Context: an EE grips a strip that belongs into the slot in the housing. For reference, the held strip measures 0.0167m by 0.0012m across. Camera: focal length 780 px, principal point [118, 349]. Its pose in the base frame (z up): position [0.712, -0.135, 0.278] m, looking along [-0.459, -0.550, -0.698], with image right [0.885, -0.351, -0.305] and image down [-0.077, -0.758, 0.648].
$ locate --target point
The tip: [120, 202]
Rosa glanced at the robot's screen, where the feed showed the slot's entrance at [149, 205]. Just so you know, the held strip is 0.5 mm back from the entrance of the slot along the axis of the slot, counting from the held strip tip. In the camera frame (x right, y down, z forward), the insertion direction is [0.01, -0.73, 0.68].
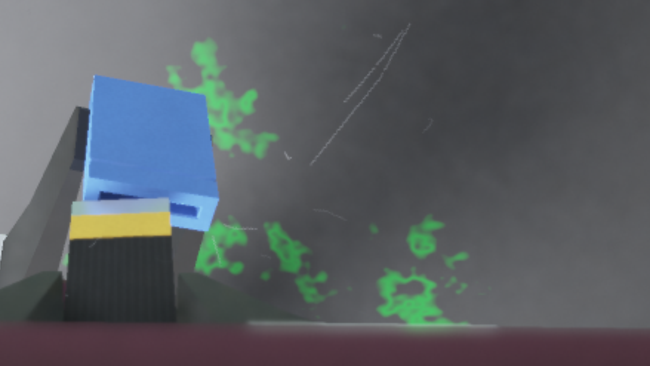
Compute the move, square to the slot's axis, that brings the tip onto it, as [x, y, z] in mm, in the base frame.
[4.1, -2.6, -1.6]
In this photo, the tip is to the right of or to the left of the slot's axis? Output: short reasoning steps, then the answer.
Tip at [120, 202], slot at [149, 205]
Gap along the axis ≈ 0.5 mm
Pushed straight in, it lands at [120, 200]
Its miss has a component of 29.0 px left
Scale that way ≈ 5.76 px/mm
Offset = 29.0 / 5.76 = 5.0 mm
Answer: left
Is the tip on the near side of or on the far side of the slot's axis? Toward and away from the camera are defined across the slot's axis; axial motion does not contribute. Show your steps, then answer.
Tip at [120, 202], slot at [149, 205]
Gap along the axis ≈ 0.5 mm
Pushed straight in, it lands at [120, 200]
Its miss has a component of 4.9 px to the near side
Scale that way ≈ 4.72 px/mm
Offset = 4.9 / 4.72 = 1.0 mm
Answer: near side
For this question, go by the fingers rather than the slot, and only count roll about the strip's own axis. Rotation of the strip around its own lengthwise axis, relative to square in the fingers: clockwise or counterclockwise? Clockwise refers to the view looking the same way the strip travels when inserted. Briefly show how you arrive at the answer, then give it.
Across its tip, its midline runs from [72, 204] to [169, 200]
Square in the fingers, that would run from [72, 201] to [168, 202]
So it's rolled about 3° counterclockwise
Answer: counterclockwise
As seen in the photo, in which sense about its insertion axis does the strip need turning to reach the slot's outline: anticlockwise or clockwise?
clockwise
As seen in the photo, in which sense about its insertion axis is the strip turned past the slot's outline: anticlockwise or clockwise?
anticlockwise
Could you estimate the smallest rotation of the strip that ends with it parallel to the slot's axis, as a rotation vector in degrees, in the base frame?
[0, 0, 0]
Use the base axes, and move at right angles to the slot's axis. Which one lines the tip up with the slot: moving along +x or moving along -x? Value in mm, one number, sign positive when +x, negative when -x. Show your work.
Move right ≈ 5.0 mm, along [0.90, -0.33, -0.30]
Move to the far side ≈ 1.0 mm, along [-0.37, -0.93, -0.08]
x: 5.0 × 0.9 + 1.0 × -0.37 = 4.1 mm
Answer: +4.1
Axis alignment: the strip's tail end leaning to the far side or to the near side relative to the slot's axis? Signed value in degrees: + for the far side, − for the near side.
0
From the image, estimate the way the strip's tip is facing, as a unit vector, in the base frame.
[-0.25, 0.17, -0.95]
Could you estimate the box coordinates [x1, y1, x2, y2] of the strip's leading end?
[72, 197, 169, 207]
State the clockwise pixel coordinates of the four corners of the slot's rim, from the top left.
[101, 192], [200, 208], [197, 217], [98, 202]
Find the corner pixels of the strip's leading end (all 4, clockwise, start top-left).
[72, 201], [169, 197], [169, 203], [73, 207]
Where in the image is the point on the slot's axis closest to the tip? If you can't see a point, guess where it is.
[149, 206]
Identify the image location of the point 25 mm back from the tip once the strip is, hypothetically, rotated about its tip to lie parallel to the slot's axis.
[119, 302]
